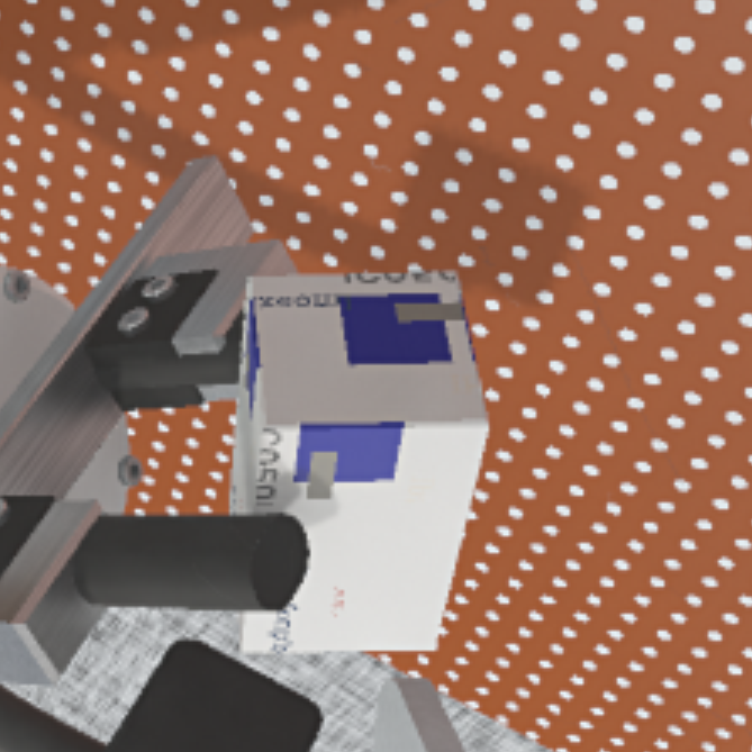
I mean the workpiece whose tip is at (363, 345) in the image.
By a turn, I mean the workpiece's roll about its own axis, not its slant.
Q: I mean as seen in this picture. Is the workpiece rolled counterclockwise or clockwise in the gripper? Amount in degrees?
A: counterclockwise, 29.3°

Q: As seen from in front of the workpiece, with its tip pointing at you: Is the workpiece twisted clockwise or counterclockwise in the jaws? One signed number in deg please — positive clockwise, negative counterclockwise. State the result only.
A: -29.3
